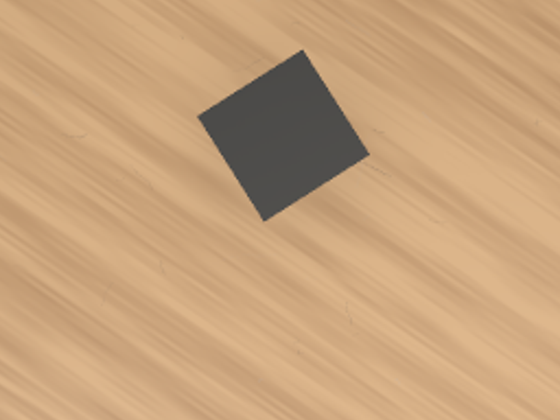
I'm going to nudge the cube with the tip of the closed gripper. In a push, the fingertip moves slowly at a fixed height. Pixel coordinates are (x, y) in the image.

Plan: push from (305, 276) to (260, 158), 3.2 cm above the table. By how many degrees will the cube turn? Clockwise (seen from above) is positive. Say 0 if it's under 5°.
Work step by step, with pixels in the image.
In the image, it goes mostly up.
The center of mass is at (285, 138).
The push's line passes left of the center of mass.
Pushing up, left of the center of mass, turns it clockwise.
Answer: 34
